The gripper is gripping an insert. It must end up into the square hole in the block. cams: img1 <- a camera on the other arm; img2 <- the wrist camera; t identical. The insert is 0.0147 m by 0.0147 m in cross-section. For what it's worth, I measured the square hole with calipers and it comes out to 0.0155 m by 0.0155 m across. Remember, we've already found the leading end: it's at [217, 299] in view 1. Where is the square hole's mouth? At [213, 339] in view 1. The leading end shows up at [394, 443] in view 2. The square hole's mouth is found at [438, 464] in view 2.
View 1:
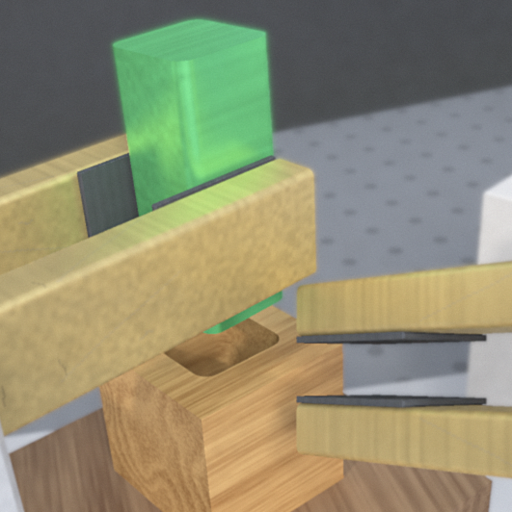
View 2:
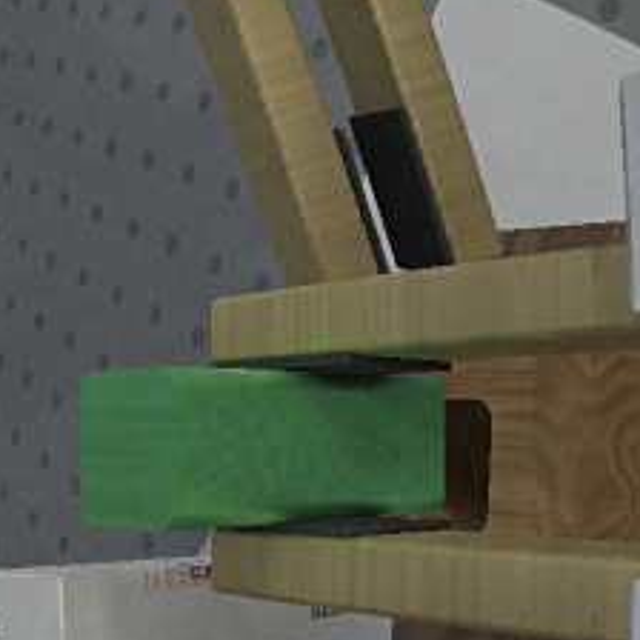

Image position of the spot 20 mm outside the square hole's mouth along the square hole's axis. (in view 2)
[314, 466]

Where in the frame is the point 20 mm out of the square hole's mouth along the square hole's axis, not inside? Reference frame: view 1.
[202, 218]

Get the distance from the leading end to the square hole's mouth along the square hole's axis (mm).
8 mm

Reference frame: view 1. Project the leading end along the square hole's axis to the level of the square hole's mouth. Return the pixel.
[221, 346]

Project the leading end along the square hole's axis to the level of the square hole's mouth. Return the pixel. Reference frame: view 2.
[441, 444]

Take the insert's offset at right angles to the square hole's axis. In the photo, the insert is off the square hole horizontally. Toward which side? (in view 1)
The right side

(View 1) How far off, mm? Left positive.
-1 mm

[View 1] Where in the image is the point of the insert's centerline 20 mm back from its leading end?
[203, 168]

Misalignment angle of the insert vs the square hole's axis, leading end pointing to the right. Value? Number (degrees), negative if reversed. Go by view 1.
1

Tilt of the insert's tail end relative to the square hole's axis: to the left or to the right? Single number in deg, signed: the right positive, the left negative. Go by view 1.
-1

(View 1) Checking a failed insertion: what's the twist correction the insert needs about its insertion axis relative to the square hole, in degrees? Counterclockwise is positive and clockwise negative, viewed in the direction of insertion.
-3°

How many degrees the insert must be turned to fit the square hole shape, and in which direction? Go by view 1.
3° clockwise

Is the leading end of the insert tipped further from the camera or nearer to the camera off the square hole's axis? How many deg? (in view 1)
0 degrees

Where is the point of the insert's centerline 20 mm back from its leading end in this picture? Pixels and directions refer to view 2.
[261, 446]

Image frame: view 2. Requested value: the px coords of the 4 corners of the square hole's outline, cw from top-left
[392, 396], [492, 399], [486, 537], [386, 524]

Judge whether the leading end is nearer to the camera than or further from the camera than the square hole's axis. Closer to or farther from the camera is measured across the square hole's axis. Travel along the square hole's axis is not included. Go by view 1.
Nearer

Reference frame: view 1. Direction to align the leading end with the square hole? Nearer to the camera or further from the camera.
Further

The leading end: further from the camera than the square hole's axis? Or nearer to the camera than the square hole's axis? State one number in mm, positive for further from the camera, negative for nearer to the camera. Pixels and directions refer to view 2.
-1

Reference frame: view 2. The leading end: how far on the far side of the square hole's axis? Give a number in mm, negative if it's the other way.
-1

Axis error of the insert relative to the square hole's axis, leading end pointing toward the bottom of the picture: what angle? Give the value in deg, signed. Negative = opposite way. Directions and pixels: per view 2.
-1
